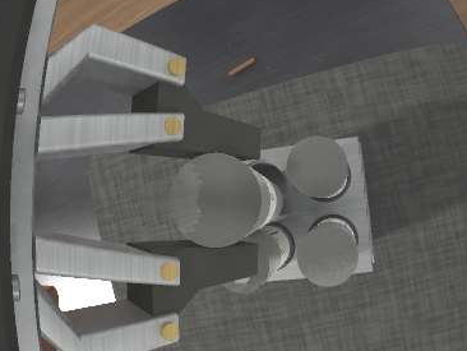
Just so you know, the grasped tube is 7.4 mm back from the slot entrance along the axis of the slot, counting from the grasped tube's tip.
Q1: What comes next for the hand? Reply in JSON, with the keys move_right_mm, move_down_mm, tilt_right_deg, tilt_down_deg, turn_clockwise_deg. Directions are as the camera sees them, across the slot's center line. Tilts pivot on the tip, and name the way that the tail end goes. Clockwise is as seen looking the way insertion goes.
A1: {"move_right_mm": -0.6, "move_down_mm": -9.8, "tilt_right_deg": -7, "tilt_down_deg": 0, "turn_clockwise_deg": 0}

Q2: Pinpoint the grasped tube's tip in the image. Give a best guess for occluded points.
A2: (260, 201)

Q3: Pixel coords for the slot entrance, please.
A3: (262, 184)

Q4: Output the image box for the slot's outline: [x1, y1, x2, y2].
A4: [241, 162, 284, 206]

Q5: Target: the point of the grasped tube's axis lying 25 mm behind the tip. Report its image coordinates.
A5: (255, 201)

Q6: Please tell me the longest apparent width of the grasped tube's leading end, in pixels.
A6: 40

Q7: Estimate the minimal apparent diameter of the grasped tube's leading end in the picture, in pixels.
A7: 39

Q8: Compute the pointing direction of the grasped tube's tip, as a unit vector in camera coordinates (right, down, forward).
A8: [0.09, 0.02, 1.00]

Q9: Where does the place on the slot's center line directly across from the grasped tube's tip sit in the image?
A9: (259, 183)

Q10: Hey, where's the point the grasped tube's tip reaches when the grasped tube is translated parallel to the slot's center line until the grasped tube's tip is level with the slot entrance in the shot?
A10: (263, 201)
